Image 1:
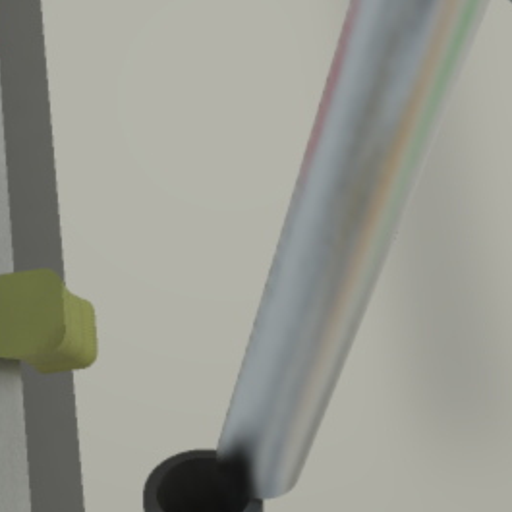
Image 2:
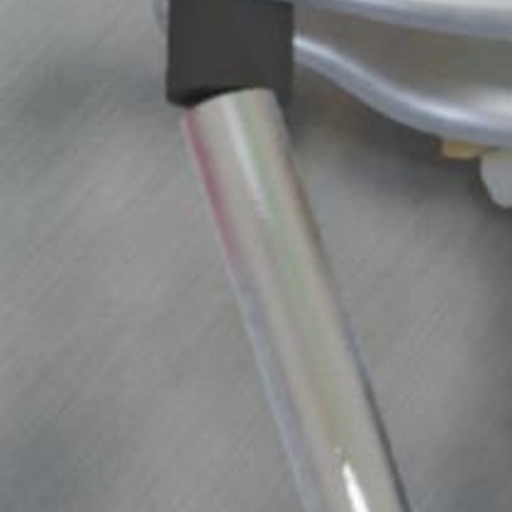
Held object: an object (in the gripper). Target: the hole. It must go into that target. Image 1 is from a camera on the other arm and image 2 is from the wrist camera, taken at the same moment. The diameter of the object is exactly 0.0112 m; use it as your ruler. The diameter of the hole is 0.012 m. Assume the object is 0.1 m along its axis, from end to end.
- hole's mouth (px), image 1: (203, 490)
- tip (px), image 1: (259, 458)
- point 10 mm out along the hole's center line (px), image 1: (203, 426)
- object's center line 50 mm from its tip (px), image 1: (359, 170)
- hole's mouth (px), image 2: (229, 100)
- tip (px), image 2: (227, 108)
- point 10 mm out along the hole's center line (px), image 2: (228, 181)
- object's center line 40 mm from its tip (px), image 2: (337, 439)
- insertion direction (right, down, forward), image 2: [-0.02, -0.99, 0.17]
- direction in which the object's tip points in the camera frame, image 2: [-0.34, -0.93, 0.16]
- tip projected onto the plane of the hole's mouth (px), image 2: (228, 86)
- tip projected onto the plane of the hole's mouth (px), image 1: (258, 474)
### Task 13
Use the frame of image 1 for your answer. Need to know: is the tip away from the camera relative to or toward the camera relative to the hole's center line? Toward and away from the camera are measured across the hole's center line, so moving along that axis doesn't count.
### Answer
away
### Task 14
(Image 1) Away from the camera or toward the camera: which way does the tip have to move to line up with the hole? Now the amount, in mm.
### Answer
toward, 3 mm
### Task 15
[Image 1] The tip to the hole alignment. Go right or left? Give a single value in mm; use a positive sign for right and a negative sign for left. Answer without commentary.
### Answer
-7
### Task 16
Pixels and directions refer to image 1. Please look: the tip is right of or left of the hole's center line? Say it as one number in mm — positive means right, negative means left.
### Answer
7
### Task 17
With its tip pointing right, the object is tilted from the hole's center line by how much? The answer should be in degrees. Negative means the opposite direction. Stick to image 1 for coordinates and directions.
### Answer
-10.2
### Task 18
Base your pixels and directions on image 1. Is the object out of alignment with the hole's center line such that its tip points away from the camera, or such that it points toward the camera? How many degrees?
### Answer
away, 16.0°
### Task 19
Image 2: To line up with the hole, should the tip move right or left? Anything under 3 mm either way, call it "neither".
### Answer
neither
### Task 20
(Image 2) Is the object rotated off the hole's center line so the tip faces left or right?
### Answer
left
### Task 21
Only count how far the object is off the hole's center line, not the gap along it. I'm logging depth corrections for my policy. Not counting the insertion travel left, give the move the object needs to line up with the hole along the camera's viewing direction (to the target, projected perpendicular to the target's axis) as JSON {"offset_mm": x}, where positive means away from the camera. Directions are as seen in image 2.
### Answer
{"offset_mm": 8}
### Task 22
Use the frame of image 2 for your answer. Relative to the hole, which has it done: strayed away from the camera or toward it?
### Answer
toward
